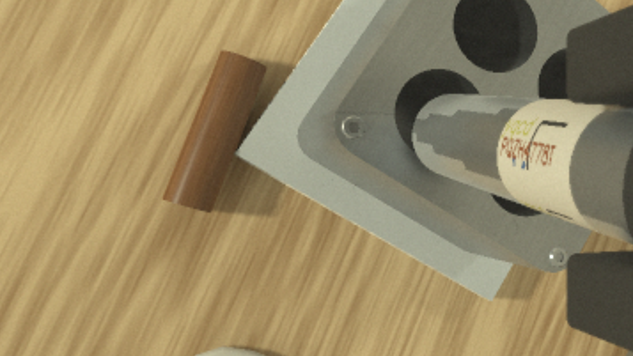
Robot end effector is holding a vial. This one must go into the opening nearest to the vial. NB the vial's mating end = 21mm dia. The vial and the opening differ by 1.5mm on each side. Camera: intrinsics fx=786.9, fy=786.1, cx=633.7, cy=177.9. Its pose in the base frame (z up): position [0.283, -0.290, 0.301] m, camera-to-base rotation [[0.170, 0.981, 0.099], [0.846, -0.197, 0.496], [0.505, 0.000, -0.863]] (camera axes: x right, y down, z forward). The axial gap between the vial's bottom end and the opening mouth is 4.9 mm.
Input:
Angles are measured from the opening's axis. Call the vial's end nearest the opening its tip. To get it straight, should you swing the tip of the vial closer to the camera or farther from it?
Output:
closer
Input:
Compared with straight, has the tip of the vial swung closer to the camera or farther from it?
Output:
farther
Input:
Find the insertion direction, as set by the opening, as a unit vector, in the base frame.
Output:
[0.00, 0.00, -1.00]
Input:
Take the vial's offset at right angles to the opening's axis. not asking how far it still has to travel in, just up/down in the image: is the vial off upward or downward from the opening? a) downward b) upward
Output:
a
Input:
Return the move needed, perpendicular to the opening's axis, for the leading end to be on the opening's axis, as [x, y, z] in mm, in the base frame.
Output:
[-5.6, -0.3, 0.0]
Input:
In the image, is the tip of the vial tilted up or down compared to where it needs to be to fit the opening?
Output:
up
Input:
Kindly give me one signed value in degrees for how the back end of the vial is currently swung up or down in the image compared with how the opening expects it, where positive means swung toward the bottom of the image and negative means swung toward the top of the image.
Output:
+6.1°
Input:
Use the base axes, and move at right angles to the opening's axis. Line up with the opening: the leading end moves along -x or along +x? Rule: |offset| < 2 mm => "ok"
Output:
-x
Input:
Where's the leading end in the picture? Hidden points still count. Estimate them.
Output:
[452, 135]
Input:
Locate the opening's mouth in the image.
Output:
[441, 114]
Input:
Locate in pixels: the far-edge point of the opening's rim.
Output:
[484, 106]
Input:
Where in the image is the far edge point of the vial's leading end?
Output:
[487, 128]
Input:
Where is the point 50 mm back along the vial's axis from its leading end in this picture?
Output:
[528, 150]
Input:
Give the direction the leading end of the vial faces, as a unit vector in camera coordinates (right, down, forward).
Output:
[-0.50, -0.11, 0.86]
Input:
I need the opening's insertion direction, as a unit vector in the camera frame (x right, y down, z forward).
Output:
[-0.51, 0.00, 0.86]
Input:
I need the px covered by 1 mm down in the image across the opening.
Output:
3.9
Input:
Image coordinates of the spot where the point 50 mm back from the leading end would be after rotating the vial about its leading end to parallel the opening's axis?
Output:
[529, 123]
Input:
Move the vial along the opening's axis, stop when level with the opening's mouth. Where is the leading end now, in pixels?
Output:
[446, 136]
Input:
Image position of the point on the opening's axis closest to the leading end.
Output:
[447, 113]
